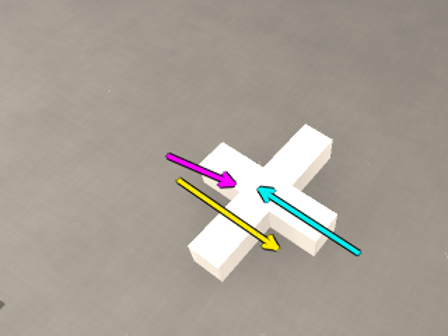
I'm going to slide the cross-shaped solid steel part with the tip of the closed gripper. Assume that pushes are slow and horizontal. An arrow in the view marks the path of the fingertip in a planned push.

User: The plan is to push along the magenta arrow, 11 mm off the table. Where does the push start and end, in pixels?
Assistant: From (168, 156) to (232, 184)

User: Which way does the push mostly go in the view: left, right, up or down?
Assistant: right

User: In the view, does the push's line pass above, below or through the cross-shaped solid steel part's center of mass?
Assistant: Through it

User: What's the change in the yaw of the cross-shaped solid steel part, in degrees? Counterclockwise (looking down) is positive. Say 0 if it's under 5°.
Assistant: 0
